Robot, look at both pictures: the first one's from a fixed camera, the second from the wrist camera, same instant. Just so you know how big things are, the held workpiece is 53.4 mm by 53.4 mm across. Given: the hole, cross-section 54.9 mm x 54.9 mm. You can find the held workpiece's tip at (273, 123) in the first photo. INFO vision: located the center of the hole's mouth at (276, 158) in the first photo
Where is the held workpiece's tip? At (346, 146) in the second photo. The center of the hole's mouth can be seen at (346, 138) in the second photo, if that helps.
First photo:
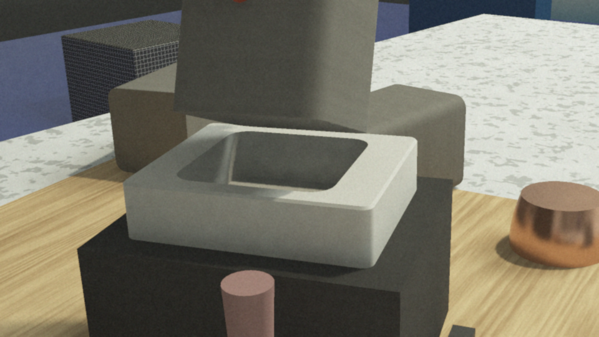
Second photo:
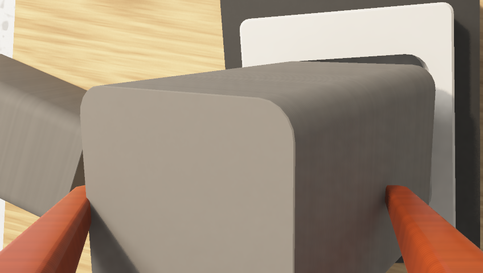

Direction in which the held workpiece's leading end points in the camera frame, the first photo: [-0.09, 1.00, -0.01]

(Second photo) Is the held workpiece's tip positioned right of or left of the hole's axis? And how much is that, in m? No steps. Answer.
0.0005 m right

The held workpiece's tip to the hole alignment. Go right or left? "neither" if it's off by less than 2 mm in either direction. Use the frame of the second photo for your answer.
neither
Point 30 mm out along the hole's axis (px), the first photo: (272, 73)
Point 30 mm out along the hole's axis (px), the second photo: (342, 157)

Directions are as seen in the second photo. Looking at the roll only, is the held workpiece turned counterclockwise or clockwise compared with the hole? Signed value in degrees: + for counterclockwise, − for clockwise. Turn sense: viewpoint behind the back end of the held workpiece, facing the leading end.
-4

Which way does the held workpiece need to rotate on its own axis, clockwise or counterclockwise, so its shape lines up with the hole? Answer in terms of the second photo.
Counterclockwise
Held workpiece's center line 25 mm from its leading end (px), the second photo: (310, 163)

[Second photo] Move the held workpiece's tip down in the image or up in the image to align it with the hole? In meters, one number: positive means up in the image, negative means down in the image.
0.0003

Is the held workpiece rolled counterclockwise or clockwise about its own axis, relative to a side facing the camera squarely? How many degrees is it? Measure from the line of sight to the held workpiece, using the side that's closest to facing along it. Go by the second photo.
29° clockwise
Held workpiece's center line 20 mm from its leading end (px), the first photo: (278, 64)
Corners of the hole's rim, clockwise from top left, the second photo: (262, 63), (429, 52), (432, 215), (272, 215)

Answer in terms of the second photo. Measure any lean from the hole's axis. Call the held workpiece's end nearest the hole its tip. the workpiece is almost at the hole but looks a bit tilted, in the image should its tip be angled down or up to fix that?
its tip should be angled down.
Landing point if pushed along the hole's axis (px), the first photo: (275, 158)
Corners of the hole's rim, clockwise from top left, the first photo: (168, 178), (235, 129), (373, 139), (328, 194)

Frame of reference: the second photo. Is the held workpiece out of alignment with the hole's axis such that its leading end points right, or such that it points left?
Right

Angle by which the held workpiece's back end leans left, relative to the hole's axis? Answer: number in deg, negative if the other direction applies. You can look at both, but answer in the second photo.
22
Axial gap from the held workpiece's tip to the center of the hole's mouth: 0.0128 m
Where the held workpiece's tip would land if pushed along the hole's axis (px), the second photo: (347, 139)
